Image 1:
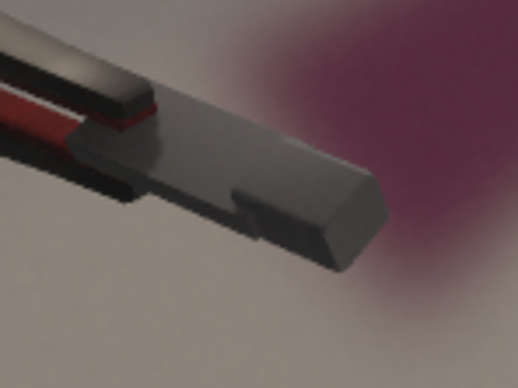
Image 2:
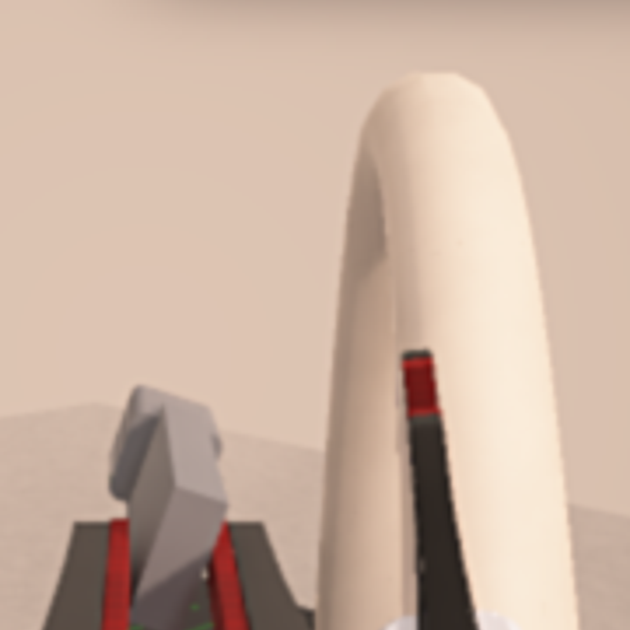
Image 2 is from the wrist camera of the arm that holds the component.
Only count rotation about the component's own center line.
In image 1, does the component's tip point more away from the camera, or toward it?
toward
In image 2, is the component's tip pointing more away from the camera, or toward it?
away
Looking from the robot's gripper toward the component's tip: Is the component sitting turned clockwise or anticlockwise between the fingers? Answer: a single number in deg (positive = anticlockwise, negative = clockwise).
-19
